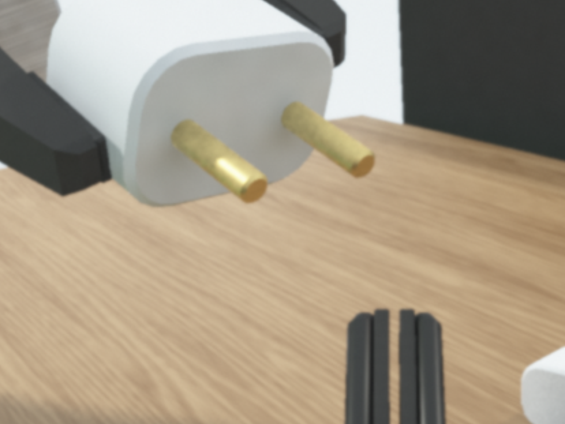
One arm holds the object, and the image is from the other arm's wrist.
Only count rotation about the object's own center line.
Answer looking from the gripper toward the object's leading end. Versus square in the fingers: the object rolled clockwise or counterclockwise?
counterclockwise

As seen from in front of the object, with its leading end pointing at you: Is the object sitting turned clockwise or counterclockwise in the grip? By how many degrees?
clockwise, 16°

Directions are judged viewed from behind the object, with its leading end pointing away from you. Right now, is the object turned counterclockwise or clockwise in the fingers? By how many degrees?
counterclockwise, 16°
